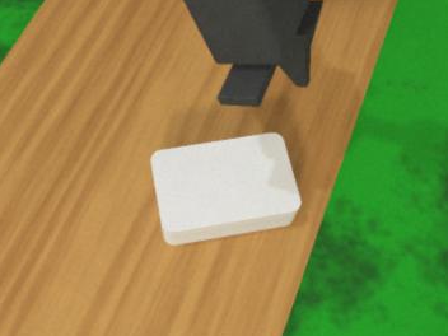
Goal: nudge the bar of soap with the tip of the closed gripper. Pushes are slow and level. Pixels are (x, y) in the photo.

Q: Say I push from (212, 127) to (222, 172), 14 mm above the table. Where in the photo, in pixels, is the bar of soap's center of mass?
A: (223, 188)

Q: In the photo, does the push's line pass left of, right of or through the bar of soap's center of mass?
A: Through it

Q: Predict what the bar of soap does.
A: It slides along with almost no turn.
